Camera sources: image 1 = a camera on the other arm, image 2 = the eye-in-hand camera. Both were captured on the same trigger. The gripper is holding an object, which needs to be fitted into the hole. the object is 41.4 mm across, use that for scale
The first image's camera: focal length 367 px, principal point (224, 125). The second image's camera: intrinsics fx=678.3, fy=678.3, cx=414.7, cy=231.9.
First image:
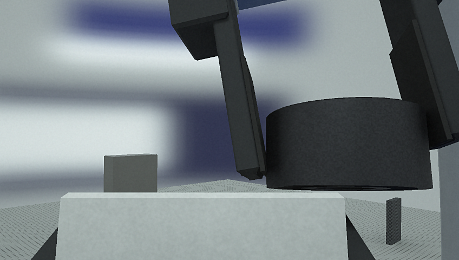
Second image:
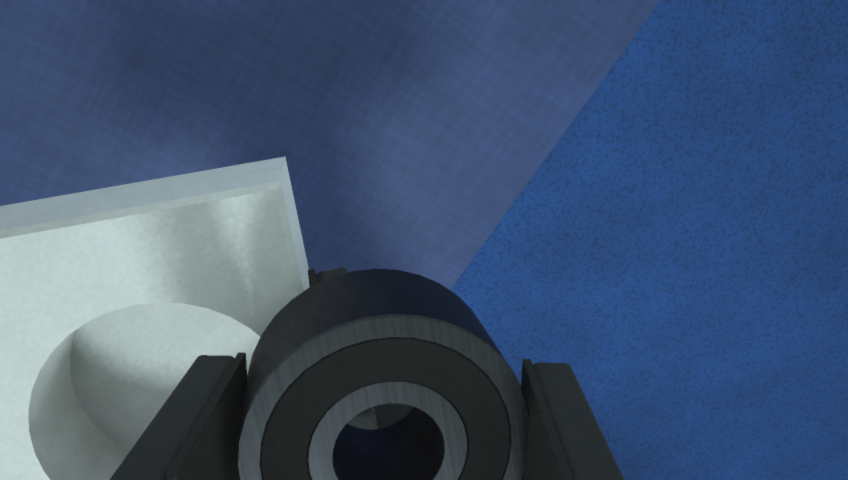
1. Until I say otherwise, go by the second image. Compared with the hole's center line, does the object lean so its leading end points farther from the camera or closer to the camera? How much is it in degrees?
1° farther
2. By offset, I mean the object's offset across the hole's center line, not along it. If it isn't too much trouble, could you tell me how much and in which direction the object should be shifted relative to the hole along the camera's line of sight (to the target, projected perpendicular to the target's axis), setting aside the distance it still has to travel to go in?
9.3 mm away from the camera
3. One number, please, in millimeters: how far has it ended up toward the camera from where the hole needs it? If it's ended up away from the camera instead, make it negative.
+9.3 mm
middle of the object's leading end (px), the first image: (344, 188)
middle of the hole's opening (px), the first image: (217, 194)
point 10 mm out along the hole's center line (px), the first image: (217, 156)
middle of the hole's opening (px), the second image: (168, 423)
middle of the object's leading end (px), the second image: (374, 387)
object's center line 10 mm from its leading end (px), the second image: (381, 418)
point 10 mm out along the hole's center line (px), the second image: (155, 459)
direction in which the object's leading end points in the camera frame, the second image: [-0.16, -0.26, 0.95]
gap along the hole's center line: 1.5 mm
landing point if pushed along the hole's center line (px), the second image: (373, 382)
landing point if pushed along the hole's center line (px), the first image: (344, 194)
